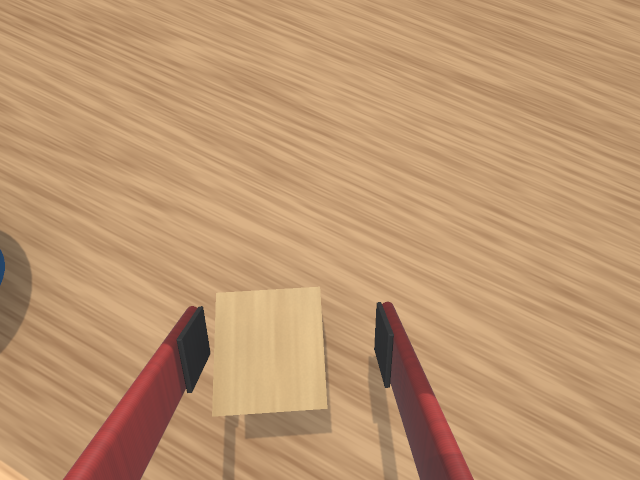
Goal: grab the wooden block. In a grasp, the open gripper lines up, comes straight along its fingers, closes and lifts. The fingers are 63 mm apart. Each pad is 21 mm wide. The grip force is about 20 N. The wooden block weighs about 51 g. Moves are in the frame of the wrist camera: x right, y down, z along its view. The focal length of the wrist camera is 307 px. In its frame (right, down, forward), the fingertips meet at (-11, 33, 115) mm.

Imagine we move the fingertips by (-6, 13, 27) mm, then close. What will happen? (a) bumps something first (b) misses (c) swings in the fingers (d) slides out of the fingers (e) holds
e

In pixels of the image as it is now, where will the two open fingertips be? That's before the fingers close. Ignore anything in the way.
(216, 342) and (352, 338)

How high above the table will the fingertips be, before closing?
20 mm

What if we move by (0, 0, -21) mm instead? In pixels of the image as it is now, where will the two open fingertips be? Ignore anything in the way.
(182, 350) and (387, 345)

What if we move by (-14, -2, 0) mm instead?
(169, 324) and (337, 320)
